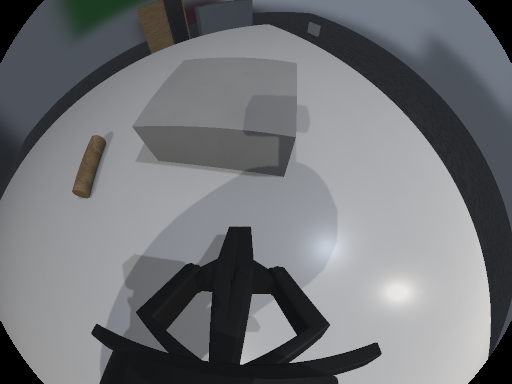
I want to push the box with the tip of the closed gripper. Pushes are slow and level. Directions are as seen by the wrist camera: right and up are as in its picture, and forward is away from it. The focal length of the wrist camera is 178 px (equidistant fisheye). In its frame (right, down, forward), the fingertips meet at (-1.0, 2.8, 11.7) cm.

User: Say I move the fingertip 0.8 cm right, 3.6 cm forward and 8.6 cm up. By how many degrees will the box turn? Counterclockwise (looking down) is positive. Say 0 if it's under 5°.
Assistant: 15
